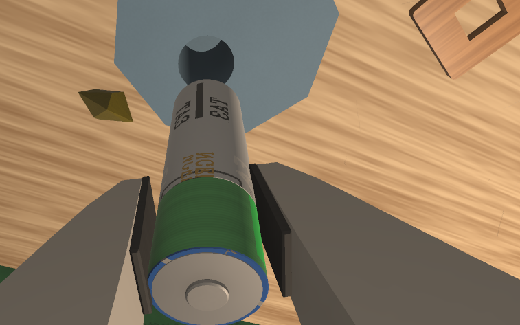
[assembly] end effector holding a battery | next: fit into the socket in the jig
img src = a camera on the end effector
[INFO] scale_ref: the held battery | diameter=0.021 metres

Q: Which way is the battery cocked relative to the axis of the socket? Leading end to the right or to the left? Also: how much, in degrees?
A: Right, 3°
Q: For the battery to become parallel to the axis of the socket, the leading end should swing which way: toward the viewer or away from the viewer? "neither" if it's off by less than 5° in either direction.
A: neither
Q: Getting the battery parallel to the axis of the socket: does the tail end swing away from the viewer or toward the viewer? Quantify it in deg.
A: Away, 1°
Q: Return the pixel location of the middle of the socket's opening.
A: (206, 64)
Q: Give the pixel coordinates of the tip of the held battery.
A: (207, 111)
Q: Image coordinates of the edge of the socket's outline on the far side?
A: (209, 90)
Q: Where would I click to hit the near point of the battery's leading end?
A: (203, 79)
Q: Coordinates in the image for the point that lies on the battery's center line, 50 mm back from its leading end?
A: (207, 215)
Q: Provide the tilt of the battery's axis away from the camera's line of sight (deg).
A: 26°
